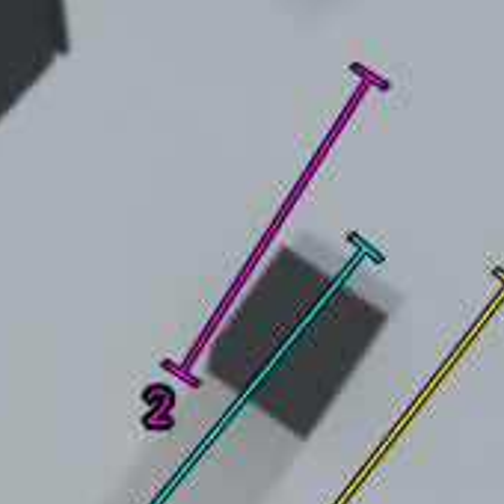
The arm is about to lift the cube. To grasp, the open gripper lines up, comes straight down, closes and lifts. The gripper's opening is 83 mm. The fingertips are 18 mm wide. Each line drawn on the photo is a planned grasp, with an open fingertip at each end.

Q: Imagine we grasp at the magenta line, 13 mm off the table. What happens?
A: A finger catches its edge, and pushes it aside.
